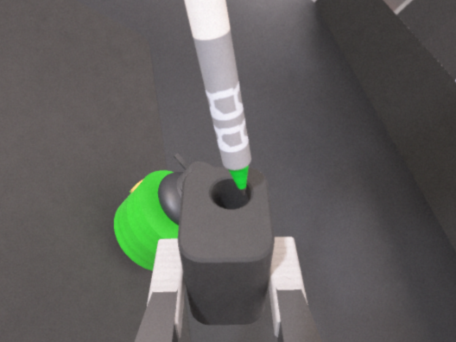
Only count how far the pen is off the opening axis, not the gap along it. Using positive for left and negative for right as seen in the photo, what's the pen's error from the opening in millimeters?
-4 mm
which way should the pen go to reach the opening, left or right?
left
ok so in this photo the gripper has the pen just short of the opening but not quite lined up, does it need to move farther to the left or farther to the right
farther to the left
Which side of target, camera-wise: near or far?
Near.
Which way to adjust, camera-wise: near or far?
Far.
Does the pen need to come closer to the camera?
No.
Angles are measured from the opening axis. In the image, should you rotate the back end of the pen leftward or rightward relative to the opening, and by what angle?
Rightward, 9°
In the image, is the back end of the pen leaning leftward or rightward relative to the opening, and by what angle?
Leftward, 9°
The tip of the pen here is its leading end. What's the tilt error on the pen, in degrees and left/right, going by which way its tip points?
9° right
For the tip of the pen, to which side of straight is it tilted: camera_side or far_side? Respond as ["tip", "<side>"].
["tip", "camera_side"]
